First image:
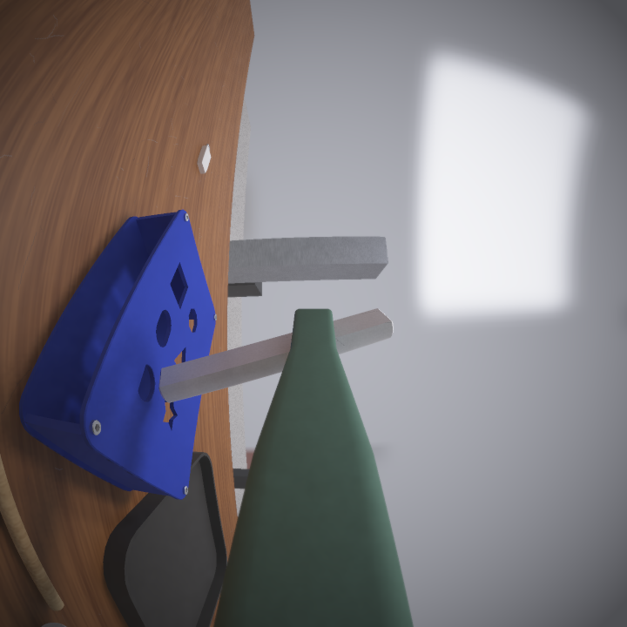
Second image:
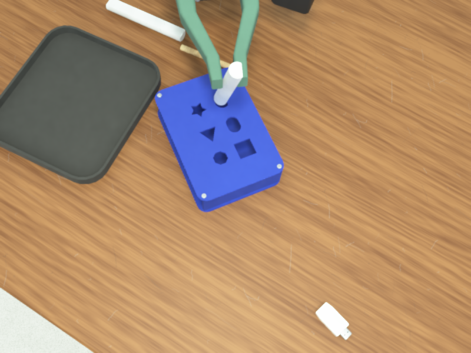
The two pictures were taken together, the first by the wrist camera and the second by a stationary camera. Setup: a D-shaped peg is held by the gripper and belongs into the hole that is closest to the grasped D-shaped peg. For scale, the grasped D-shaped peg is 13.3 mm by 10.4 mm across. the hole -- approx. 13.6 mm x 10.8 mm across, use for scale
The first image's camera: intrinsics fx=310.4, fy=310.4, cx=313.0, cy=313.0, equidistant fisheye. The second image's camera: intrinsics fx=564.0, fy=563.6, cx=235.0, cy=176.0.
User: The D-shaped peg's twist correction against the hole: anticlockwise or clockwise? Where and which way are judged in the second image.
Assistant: The twist correction is anticlockwise.
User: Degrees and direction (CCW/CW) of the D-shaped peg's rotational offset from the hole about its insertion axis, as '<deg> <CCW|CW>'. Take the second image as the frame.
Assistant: 17 CW
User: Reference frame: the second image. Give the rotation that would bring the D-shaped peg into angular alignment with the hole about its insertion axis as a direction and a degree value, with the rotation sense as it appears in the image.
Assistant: anticlockwise 17 deg
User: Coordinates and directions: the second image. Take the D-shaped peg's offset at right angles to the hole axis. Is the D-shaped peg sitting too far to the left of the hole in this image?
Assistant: Yes
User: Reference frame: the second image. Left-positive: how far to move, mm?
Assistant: -1.2 mm
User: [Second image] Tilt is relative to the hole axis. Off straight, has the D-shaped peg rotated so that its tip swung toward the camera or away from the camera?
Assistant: Away from the camera
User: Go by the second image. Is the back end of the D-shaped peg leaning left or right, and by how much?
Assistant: Right, 8°
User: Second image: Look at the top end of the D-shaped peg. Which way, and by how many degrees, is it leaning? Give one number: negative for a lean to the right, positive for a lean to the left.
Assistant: -8°
